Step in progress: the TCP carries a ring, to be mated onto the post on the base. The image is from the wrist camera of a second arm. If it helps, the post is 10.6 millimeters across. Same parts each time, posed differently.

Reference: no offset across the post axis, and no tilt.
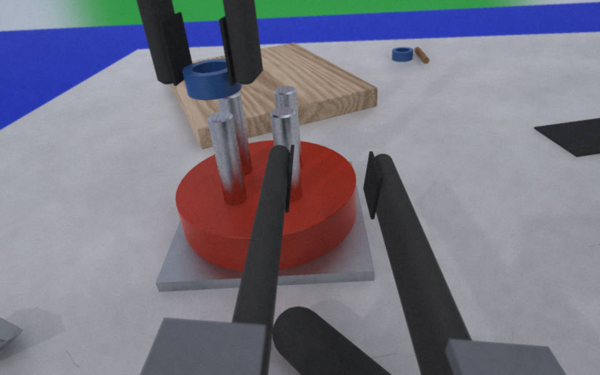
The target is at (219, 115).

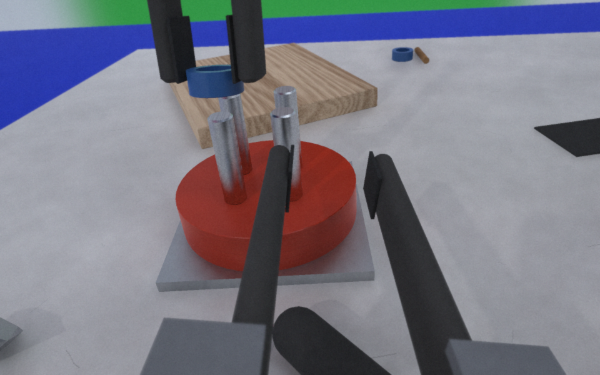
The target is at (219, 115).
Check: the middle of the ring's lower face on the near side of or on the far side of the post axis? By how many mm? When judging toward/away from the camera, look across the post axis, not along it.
Near side, 1.1 mm
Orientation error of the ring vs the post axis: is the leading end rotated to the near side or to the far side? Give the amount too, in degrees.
Near side, 8°
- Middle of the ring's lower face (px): (217, 92)
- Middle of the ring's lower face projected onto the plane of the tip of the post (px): (221, 116)
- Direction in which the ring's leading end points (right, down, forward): [0.04, 0.91, 0.41]

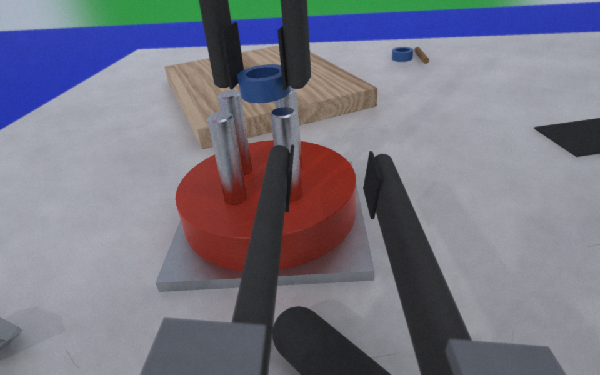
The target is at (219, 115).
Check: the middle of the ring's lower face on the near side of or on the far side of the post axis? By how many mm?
Far side, 9.3 mm
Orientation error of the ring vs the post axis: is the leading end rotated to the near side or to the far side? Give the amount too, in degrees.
0°
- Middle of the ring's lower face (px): (265, 93)
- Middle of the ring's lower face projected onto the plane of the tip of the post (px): (266, 101)
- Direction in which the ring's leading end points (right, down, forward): [0.10, 0.83, 0.55]

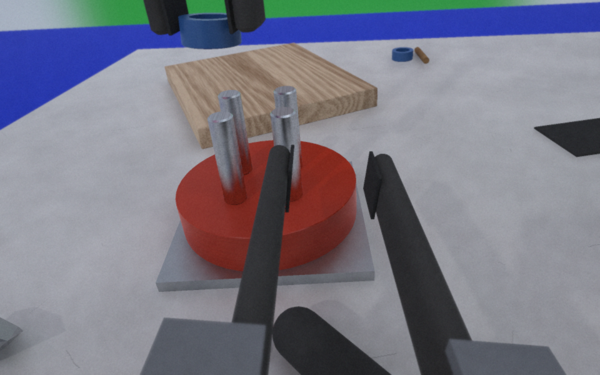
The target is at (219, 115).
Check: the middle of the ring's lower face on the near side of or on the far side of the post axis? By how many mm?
Near side, 4.0 mm
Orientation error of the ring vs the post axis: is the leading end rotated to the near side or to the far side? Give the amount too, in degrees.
Near side, 3°
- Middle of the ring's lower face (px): (211, 43)
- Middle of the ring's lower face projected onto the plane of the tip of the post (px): (225, 118)
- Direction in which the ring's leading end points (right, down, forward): [-0.01, 0.87, 0.49]

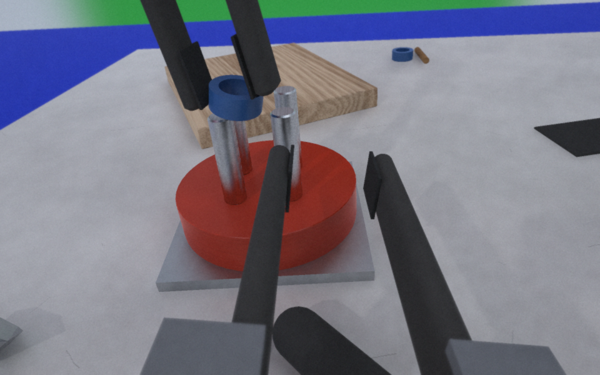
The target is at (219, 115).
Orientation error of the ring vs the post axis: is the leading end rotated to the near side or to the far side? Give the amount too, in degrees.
Far side, 9°
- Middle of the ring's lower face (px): (235, 107)
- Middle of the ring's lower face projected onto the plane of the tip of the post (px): (236, 114)
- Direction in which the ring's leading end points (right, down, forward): [-0.15, 0.77, 0.62]

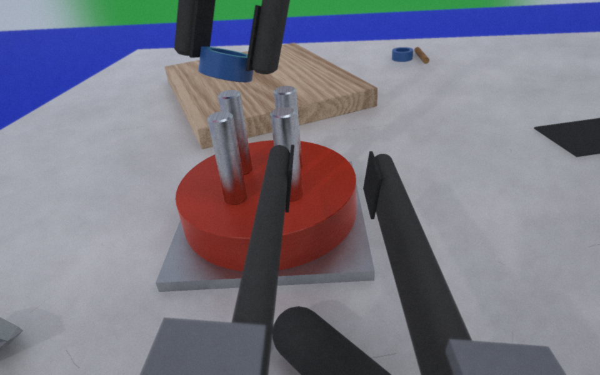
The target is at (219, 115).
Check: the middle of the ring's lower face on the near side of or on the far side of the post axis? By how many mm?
Far side, 4.9 mm
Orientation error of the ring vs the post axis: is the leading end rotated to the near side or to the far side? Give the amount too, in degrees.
Near side, 8°
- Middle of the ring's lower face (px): (225, 76)
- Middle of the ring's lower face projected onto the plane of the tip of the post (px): (231, 109)
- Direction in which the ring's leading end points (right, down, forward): [-0.20, 0.91, 0.36]

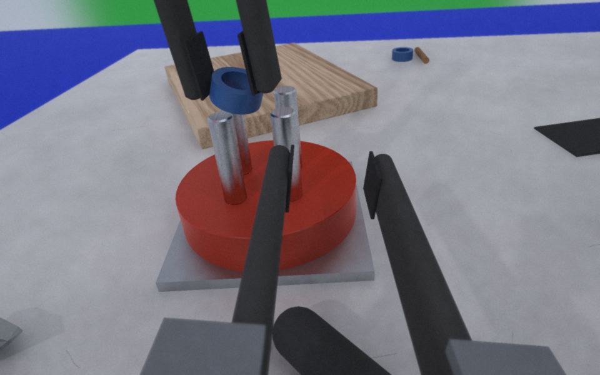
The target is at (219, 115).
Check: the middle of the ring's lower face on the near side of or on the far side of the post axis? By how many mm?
Far side, 4.8 mm
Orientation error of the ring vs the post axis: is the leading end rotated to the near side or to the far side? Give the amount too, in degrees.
Far side, 13°
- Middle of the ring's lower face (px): (235, 100)
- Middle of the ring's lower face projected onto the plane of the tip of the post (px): (236, 108)
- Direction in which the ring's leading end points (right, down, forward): [-0.25, 0.72, 0.65]

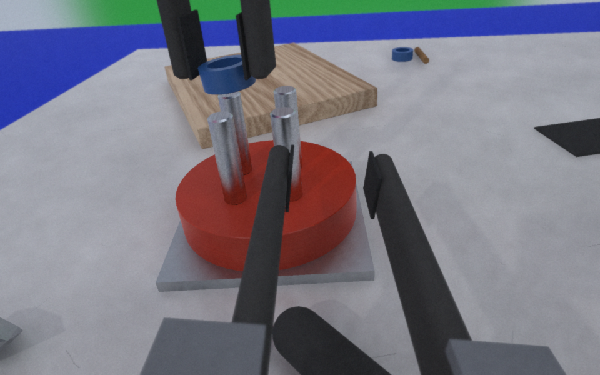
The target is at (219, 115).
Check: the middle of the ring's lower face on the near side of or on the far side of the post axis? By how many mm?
Far side, 4.4 mm
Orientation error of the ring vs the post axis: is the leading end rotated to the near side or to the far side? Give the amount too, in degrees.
Near side, 2°
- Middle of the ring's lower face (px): (230, 85)
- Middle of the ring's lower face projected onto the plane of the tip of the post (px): (234, 109)
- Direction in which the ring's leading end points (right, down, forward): [0.15, 0.84, 0.52]
